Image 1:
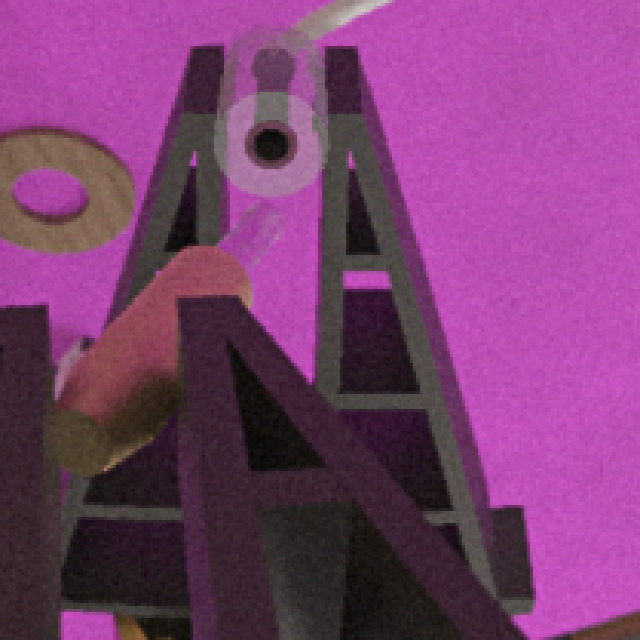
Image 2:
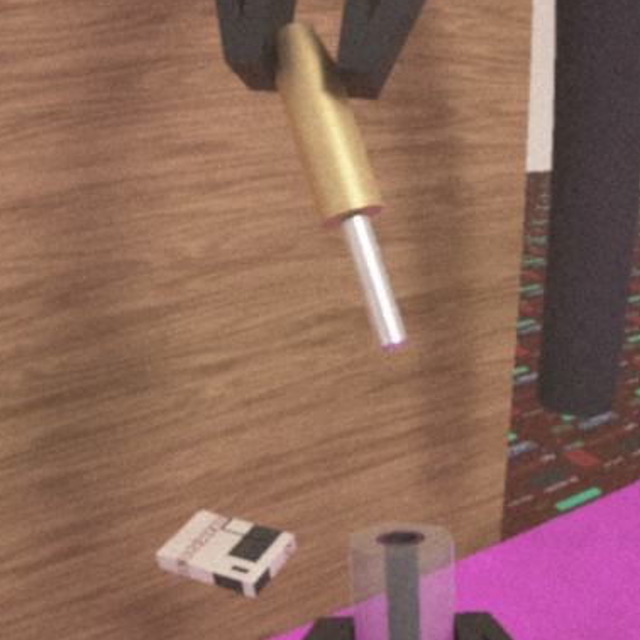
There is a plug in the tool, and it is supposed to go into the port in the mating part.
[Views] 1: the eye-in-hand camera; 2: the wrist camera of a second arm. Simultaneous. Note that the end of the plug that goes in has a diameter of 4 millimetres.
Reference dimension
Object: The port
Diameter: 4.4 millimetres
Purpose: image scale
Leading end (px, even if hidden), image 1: (266, 218)
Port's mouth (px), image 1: (271, 145)
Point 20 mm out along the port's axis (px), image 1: (267, 223)
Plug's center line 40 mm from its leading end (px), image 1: (113, 402)
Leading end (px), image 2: (394, 348)
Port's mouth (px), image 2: (400, 538)
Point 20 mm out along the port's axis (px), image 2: (395, 384)
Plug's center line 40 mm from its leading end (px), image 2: (305, 71)
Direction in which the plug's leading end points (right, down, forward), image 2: [0.30, 0.95, 0.12]
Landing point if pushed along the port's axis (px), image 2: (400, 531)
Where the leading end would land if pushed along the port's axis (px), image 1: (270, 122)
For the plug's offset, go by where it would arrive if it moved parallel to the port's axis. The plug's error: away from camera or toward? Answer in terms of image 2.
Away from the camera.
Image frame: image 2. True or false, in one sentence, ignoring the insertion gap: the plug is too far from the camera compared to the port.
True, it is too far from the camera.
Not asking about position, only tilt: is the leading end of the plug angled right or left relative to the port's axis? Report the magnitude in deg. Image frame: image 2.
Right, 15.7°
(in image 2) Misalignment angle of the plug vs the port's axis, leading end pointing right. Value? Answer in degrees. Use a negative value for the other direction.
+15.7
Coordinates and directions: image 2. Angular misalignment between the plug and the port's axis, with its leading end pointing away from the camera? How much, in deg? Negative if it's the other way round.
-5.9
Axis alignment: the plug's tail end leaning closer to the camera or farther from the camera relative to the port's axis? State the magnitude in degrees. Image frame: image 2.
Farther, 5.9°
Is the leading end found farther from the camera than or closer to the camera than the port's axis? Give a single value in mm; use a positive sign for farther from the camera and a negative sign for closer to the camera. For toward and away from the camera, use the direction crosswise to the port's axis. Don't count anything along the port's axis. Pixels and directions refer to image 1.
-3.0
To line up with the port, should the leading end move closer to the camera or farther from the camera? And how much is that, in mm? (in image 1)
Farther, 3.0 mm
